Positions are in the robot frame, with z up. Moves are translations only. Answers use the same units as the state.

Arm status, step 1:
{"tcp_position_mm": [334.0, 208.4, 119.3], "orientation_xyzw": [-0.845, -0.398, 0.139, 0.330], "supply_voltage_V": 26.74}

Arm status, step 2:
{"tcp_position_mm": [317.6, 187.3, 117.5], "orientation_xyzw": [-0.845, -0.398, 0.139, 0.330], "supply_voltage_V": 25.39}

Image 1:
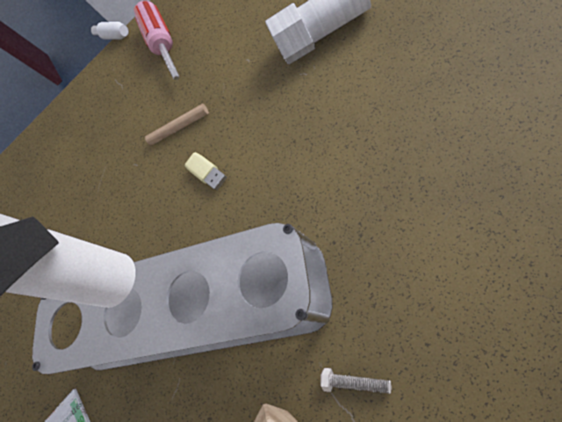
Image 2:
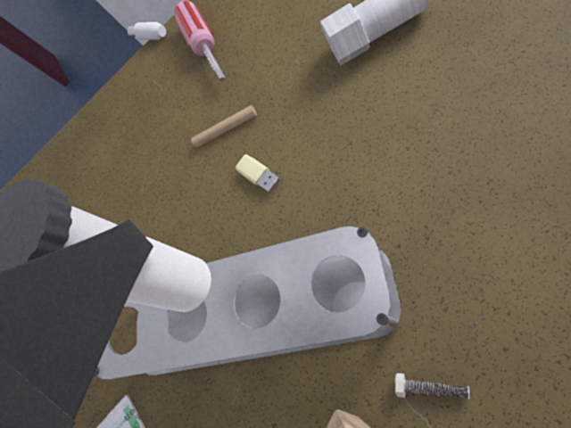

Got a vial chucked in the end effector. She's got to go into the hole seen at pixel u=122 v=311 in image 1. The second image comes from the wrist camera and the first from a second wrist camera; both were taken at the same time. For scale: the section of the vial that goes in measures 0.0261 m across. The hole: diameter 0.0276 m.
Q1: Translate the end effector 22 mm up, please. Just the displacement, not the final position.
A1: [0.0, 0.0, 22.0]

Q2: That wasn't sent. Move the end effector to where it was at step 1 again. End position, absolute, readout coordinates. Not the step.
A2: [334.0, 208.4, 119.3]

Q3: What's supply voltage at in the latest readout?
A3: 25.39 V

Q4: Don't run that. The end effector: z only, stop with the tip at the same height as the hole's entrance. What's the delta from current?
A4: [0.0, 0.0, -29.2]
